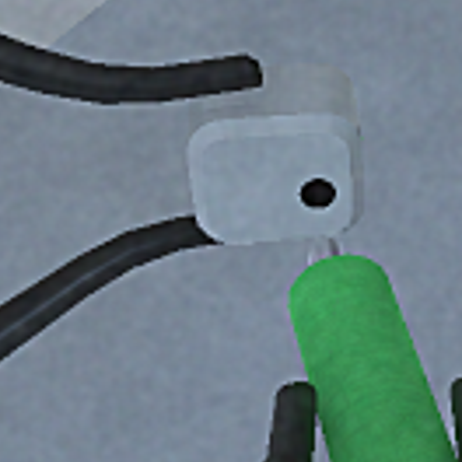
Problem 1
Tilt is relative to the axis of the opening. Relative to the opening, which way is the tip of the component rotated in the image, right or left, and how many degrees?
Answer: Left, 8 degrees
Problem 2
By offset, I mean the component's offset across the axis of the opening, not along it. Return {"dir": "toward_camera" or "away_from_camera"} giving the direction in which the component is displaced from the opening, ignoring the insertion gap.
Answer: {"dir": "toward_camera"}
